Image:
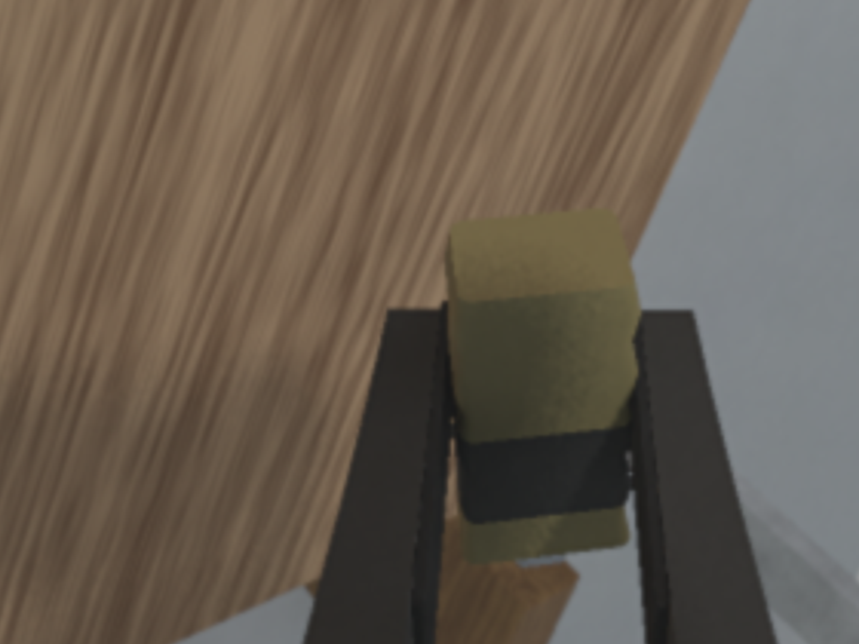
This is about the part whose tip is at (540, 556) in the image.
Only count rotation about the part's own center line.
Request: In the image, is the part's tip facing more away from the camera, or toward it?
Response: Away

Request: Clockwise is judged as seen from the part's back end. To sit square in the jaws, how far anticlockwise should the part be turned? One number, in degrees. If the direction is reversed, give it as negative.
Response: -8
